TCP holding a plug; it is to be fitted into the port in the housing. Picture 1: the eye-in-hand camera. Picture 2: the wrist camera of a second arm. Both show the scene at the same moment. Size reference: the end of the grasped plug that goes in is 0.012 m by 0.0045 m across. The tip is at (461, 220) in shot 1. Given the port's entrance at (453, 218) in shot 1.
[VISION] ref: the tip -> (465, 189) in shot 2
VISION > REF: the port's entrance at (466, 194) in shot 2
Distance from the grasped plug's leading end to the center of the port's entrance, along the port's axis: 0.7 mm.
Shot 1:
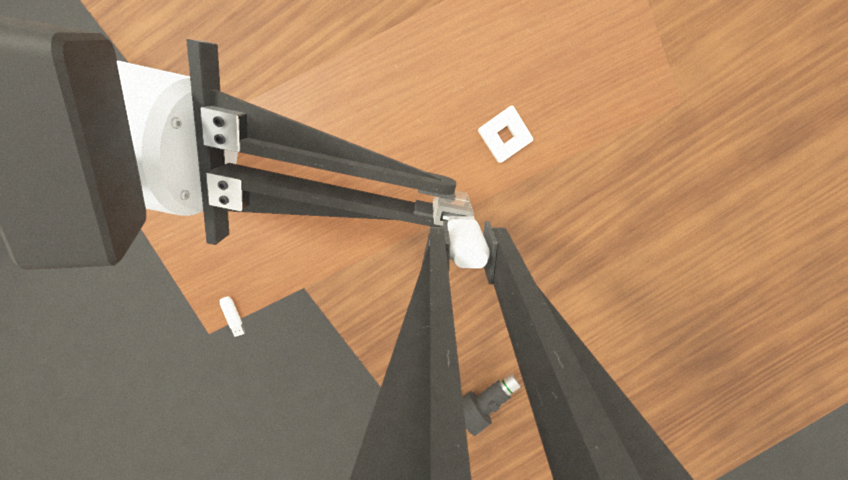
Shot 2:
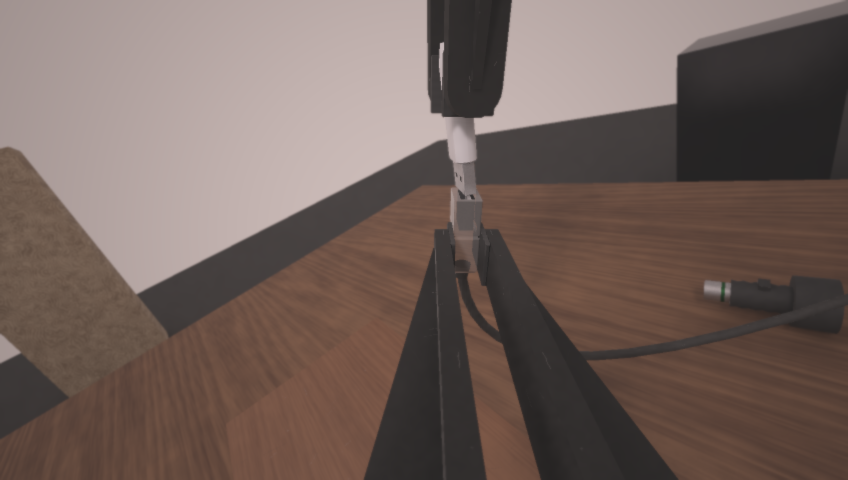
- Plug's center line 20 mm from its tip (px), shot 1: (464, 233)
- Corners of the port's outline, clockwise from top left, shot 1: (442, 210), (468, 215), (465, 225), (439, 220)
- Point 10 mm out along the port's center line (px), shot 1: (455, 227)
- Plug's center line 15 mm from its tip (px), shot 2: (462, 150)
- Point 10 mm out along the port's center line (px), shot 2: (467, 167)
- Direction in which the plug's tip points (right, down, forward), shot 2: [0.15, 0.88, 0.46]
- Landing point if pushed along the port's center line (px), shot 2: (465, 191)
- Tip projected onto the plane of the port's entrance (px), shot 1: (460, 220)

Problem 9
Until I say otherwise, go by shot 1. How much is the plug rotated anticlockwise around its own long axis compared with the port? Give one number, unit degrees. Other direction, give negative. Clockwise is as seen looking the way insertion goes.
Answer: 11.7

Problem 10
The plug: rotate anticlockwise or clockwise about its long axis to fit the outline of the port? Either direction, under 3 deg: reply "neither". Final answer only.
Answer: Clockwise

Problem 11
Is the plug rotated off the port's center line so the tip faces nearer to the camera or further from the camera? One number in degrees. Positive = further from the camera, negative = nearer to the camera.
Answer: 9.3

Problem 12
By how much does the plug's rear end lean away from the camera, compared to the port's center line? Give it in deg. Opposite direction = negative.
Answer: -9.3

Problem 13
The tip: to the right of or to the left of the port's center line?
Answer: Right

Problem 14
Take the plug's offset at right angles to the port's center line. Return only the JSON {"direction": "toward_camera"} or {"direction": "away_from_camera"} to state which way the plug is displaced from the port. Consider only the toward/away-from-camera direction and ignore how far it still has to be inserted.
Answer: {"direction": "away_from_camera"}

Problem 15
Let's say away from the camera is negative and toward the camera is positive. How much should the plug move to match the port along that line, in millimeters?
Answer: +2 mm

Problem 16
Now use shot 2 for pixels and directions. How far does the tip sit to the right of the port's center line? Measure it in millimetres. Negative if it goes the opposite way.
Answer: 0
